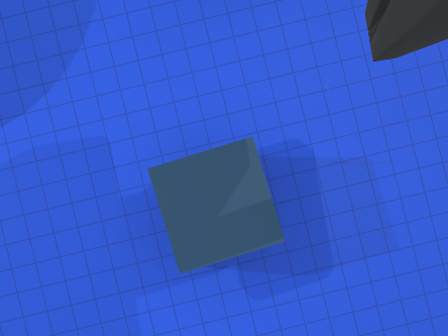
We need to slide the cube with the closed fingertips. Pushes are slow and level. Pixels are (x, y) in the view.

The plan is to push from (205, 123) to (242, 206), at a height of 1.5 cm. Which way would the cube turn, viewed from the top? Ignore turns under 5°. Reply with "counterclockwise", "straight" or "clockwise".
clockwise

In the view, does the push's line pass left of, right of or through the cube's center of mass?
Right of it

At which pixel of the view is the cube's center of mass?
(214, 208)

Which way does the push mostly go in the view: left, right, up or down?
down
